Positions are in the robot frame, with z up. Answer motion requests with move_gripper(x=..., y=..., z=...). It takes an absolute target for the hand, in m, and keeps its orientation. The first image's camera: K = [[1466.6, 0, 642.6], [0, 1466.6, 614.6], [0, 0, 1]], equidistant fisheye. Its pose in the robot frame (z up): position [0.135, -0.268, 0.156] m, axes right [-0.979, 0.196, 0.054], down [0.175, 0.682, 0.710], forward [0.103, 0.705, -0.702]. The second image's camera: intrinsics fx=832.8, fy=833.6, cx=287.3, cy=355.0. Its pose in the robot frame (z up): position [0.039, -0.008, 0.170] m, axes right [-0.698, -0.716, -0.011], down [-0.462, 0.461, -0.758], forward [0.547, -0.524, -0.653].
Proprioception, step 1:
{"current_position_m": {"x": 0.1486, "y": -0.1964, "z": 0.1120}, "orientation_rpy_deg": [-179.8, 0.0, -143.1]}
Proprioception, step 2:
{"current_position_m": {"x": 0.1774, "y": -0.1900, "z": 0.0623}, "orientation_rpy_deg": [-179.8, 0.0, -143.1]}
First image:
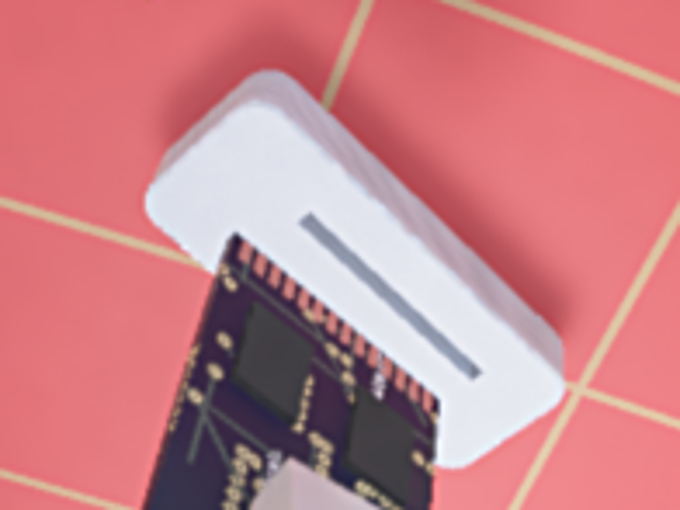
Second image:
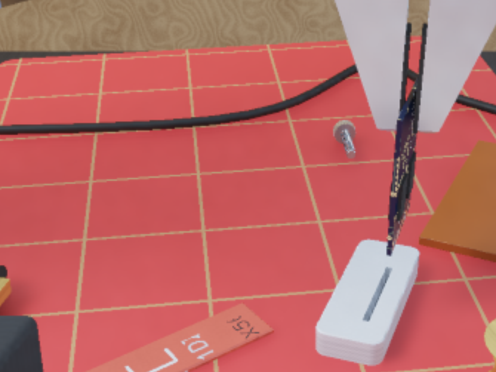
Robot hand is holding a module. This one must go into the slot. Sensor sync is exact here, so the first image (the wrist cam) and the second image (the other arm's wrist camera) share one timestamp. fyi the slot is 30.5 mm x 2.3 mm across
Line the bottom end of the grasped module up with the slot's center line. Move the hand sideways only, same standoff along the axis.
move_gripper(x=0.1758, y=-0.1800, z=0.0623)
